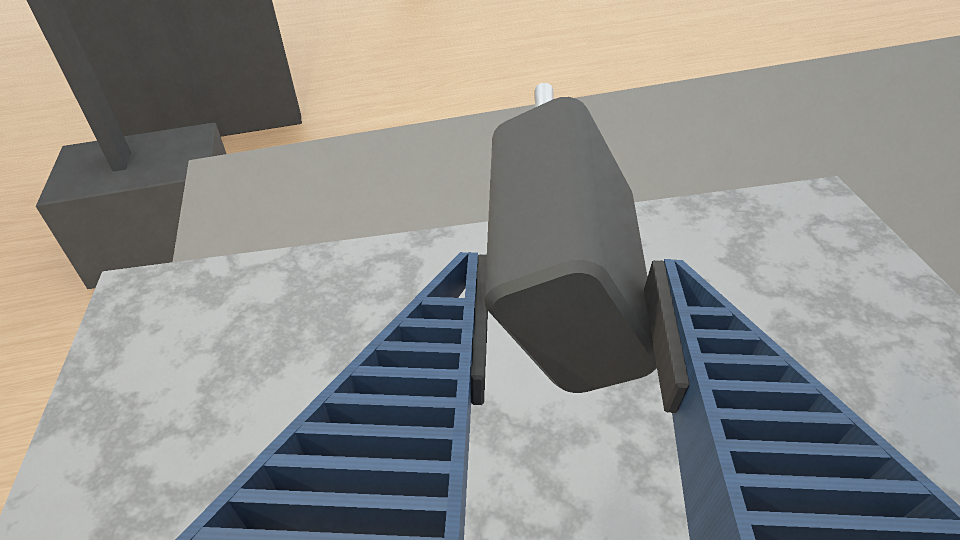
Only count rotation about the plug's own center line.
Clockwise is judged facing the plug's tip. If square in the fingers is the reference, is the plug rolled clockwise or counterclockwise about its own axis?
clockwise
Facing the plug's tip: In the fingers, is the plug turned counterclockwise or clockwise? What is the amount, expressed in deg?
clockwise, 31°
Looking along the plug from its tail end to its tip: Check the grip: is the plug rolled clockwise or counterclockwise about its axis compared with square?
counterclockwise
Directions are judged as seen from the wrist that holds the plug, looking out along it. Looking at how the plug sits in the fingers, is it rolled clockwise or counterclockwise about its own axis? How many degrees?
counterclockwise, 31°
